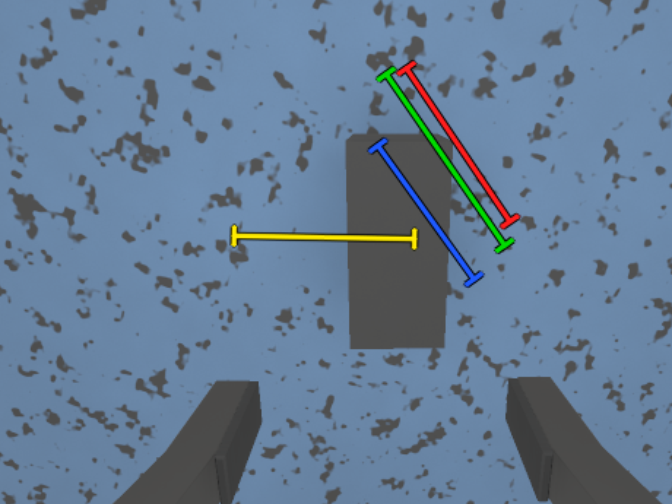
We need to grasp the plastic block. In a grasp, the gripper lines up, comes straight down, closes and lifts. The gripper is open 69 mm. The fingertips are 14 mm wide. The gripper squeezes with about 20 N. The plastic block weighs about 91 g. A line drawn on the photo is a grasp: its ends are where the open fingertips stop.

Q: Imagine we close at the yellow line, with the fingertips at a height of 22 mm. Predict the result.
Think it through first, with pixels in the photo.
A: Open fingertips: (234, 235) and (414, 238)
Way in: a finger hits the plastic block at (424, 235).
Answer: A finger hits the plastic block on the way in.
